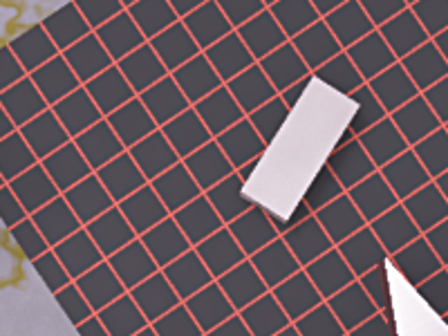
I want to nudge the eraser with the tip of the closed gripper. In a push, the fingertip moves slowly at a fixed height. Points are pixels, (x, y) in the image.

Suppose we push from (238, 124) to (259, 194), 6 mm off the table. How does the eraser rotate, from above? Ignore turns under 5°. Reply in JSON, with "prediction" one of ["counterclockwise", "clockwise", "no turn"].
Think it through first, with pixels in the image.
In the image, it goes mostly down.
The center of mass is at (299, 150).
The push's line passes left of the center of mass.
Pushing down, left of the center of mass, turns it counterclockwise.
Answer: {"prediction": "counterclockwise"}
